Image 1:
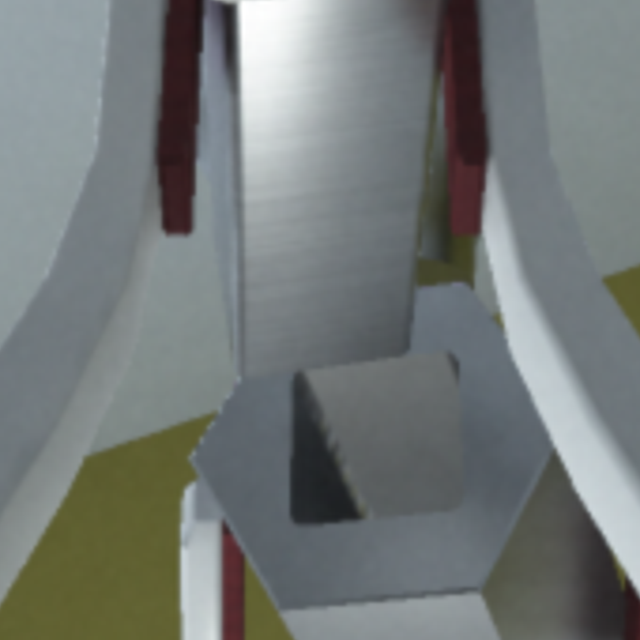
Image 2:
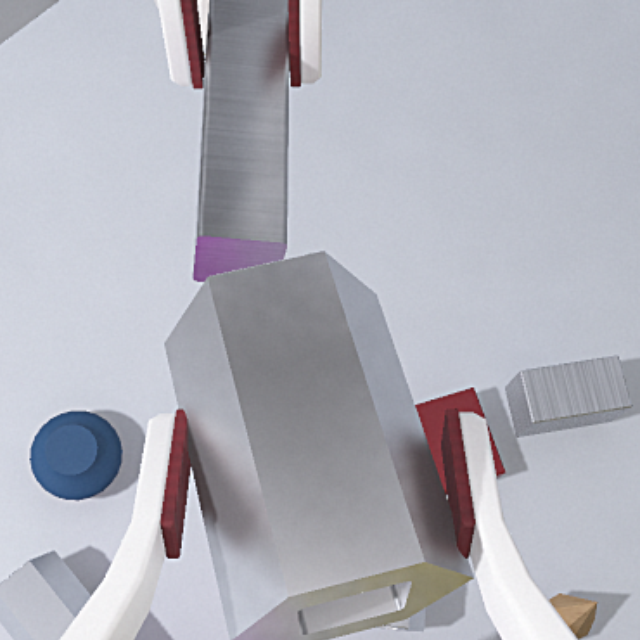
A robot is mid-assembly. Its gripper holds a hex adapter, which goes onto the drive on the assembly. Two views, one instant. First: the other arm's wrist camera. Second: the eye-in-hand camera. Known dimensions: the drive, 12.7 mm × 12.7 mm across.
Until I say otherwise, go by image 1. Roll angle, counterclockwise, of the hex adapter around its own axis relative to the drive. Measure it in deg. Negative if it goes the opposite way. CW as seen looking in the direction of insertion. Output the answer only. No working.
10
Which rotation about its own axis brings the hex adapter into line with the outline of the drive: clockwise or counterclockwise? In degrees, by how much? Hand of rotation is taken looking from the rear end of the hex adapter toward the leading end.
clockwise, 10°
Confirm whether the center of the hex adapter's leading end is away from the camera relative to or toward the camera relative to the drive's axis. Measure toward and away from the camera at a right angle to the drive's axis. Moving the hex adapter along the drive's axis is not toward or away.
toward
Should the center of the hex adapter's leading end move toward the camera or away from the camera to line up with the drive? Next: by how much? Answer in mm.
away, 6 mm
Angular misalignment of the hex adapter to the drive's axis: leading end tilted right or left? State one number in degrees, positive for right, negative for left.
-15
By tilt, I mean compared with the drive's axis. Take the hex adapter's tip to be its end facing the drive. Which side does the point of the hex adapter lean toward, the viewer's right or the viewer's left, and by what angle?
The viewer's left, 15°
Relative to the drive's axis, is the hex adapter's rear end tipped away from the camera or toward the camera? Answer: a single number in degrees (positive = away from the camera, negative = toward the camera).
-3
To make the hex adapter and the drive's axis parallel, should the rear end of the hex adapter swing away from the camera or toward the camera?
away
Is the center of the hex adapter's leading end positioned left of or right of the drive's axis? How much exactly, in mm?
right, 6 mm
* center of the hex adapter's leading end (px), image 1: (375, 436)
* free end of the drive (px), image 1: (309, 288)
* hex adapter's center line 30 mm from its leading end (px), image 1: (451, 604)
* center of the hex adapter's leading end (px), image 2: (270, 316)
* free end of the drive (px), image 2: (238, 262)
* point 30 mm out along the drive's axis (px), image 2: (231, 458)
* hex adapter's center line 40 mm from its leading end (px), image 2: (351, 601)
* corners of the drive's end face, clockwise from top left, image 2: (196, 235), (288, 243), (276, 288), (192, 281)
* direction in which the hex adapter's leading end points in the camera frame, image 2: [-0.25, -0.87, 0.42]
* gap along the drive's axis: 12 mm
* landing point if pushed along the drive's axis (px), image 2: (272, 240)
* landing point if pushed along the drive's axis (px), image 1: (382, 364)
